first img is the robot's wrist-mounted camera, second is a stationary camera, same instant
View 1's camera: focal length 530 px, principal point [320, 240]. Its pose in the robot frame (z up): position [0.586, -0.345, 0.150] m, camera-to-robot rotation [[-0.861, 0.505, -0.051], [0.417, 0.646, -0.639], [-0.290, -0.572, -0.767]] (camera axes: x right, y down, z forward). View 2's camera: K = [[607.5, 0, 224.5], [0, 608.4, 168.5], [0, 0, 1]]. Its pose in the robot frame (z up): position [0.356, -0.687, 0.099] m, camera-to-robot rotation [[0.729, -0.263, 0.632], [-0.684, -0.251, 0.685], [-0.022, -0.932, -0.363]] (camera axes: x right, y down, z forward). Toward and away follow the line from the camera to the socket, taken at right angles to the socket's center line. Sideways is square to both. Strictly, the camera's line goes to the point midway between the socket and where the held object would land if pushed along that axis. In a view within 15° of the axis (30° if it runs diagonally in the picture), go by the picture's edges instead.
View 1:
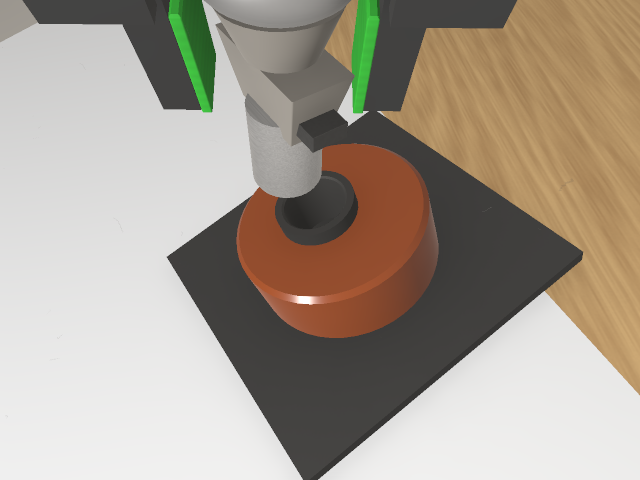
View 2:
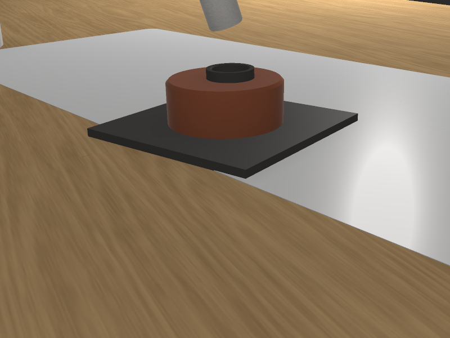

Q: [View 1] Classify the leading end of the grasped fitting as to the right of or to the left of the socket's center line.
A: Left
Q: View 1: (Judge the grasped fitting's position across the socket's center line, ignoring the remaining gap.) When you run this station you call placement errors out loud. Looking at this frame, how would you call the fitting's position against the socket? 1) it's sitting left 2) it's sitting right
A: 1
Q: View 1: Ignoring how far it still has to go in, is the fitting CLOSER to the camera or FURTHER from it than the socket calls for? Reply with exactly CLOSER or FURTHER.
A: CLOSER
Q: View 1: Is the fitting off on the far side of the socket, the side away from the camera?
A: No
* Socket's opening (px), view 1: [313, 201]
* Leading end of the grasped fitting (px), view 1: [287, 173]
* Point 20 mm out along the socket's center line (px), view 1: [292, 156]
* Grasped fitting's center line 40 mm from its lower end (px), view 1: [281, 38]
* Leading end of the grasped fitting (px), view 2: [226, 24]
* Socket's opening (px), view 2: [230, 67]
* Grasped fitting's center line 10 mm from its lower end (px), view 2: [220, 6]
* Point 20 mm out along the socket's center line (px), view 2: [229, 29]
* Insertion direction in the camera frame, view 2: [0.02, 0.93, 0.36]
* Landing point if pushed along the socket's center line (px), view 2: [227, 65]
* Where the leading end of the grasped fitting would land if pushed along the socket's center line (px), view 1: [311, 220]
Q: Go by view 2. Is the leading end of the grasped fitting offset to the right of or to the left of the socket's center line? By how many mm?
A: Left, 1.5 mm
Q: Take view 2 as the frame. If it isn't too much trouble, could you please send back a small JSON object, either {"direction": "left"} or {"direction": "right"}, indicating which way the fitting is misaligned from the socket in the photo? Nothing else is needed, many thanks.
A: {"direction": "left"}
